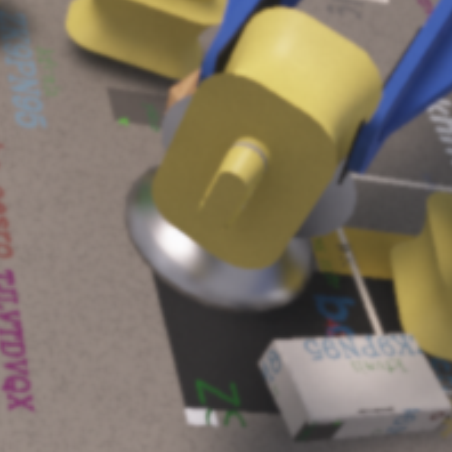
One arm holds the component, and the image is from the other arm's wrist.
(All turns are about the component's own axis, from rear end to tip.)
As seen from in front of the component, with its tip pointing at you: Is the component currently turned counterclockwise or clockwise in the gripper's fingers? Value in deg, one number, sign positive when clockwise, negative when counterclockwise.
10.6
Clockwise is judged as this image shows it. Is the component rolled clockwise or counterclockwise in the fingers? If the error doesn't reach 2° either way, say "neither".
clockwise
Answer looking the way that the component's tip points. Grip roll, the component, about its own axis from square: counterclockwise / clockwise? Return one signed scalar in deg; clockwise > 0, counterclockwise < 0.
-10.6
